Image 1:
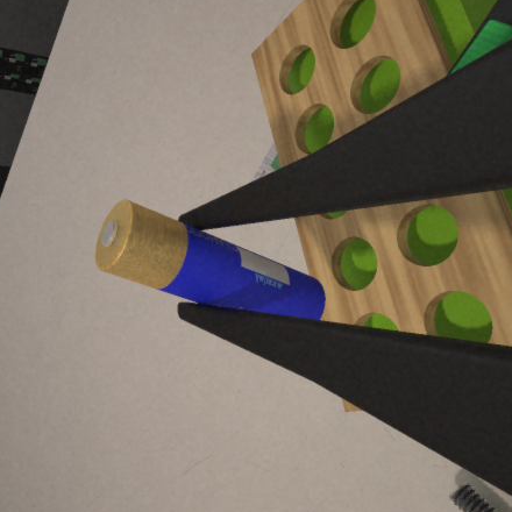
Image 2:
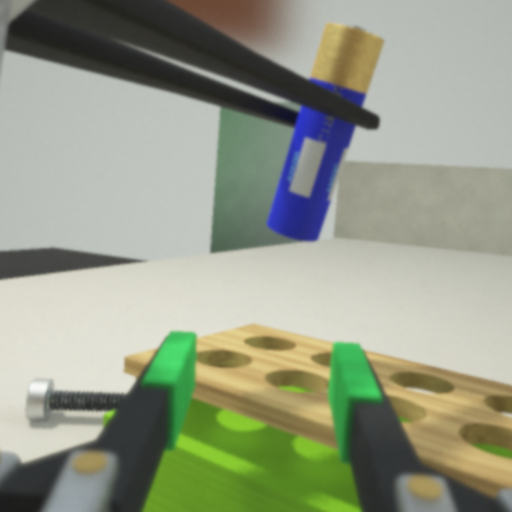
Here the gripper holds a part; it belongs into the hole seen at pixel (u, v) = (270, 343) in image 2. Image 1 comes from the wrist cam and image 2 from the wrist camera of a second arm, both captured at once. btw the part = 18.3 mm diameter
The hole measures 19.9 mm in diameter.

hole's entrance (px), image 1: [375, 341]
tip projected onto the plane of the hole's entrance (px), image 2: [281, 355]
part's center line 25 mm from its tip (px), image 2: [314, 160]

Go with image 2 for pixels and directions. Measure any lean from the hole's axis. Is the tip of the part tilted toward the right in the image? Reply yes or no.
no

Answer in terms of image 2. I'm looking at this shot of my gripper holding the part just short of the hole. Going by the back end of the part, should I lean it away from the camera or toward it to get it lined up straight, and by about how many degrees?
Away from the camera, 13°
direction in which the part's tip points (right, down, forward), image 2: [-0.27, 0.91, 0.32]

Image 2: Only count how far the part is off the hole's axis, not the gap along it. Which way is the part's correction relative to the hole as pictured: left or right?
Left

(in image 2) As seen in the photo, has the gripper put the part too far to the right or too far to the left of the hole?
It has put it too far to the right.
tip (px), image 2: [292, 231]
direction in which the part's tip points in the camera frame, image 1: [0.85, 0.31, 0.44]
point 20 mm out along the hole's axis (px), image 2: [274, 290]
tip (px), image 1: [301, 305]
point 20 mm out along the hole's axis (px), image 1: [336, 345]
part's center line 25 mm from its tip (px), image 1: [237, 281]
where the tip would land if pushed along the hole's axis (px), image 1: [392, 300]

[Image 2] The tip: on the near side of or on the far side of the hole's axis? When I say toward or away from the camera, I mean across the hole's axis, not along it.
near side

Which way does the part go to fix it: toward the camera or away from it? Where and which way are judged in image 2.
Away from the camera, 15.3 mm.
